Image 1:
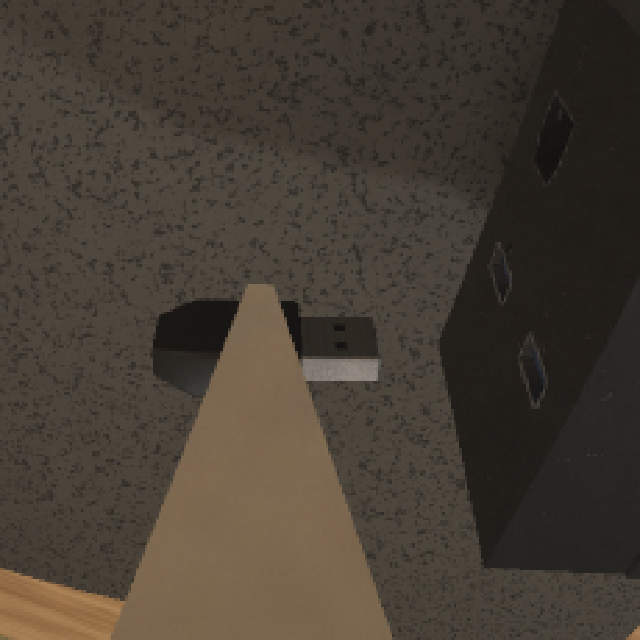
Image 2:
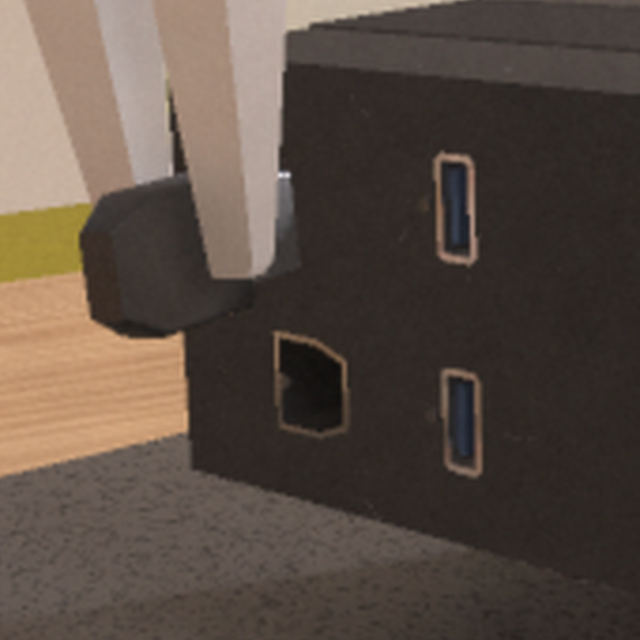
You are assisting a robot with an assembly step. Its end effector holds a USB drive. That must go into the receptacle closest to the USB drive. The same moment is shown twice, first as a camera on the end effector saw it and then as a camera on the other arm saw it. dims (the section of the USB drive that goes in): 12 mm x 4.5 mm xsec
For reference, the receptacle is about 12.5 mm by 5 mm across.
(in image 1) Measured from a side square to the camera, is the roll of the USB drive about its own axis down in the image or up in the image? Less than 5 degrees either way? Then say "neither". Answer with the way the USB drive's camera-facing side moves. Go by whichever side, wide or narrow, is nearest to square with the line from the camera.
Down

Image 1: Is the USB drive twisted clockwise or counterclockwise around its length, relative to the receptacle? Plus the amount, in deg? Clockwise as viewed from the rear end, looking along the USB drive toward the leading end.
Counterclockwise, 6 degrees

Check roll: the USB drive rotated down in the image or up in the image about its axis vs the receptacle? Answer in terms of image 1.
Up

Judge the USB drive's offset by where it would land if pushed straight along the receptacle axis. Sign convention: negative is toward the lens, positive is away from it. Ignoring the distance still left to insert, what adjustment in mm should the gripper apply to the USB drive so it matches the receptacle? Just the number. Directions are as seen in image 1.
3.8

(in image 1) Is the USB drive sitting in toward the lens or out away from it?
in

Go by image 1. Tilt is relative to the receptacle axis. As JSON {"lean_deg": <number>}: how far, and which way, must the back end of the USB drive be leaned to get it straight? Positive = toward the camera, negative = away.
{"lean_deg": 7}

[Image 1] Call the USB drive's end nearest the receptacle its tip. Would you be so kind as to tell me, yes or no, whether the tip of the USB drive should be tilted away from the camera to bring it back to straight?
Yes
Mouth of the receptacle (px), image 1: (532, 370)
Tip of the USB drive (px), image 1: (375, 348)
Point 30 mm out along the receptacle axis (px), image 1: (362, 345)
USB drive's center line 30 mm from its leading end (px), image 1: (183, 345)
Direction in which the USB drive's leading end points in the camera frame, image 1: [1.00, 0.02, 0.00]
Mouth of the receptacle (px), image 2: (455, 208)
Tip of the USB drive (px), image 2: (281, 220)
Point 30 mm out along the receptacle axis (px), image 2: (286, 249)
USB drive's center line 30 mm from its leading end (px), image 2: (125, 268)
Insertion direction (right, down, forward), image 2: [0.74, -0.22, 0.64]
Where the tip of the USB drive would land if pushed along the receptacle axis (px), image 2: (443, 183)
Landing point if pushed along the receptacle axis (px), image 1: (541, 372)
